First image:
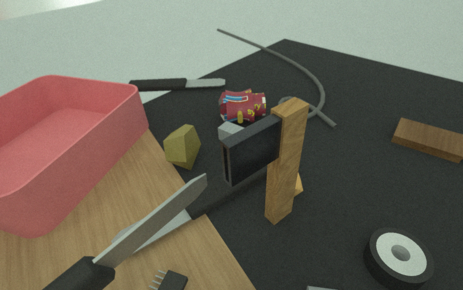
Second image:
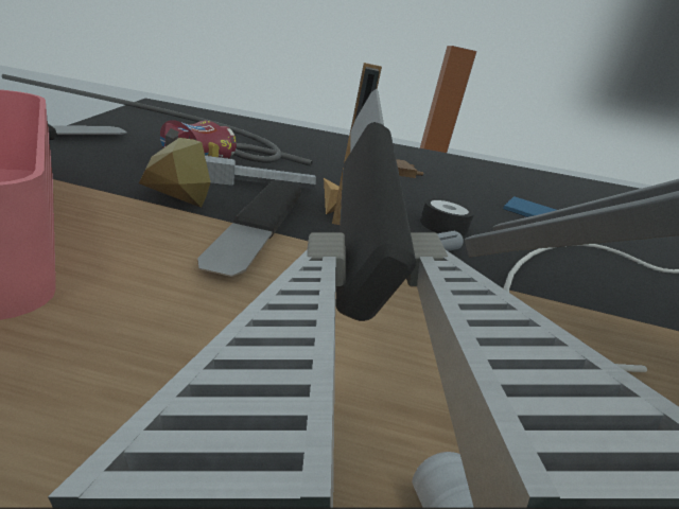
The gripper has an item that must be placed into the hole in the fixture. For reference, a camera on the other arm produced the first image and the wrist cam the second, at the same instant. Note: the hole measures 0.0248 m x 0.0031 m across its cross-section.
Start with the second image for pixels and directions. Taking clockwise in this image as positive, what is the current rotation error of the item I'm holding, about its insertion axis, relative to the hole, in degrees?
+19°
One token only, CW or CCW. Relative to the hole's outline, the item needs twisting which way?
CCW
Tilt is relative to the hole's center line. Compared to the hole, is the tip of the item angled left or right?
Left.
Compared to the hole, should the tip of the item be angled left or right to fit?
Right.
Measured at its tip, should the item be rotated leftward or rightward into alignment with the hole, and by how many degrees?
Rightward, 2°
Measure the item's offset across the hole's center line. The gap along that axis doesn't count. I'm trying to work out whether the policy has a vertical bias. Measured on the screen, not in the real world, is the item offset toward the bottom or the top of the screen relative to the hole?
Bottom
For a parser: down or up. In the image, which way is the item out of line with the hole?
down
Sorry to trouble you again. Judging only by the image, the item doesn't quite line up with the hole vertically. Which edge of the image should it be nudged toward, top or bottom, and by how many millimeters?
Top, 2.3 mm
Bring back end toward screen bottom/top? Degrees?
Toward screen top, 11°
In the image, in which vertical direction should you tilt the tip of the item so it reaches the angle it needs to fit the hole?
Down
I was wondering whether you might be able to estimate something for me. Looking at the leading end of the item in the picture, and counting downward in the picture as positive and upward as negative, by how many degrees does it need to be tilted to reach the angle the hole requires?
+11°
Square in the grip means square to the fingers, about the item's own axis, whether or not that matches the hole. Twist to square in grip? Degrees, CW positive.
-29°
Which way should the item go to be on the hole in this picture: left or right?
right
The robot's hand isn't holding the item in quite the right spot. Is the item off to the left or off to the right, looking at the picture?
It's off to the left.
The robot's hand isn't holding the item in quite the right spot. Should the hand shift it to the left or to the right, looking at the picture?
It should shift it to the right.
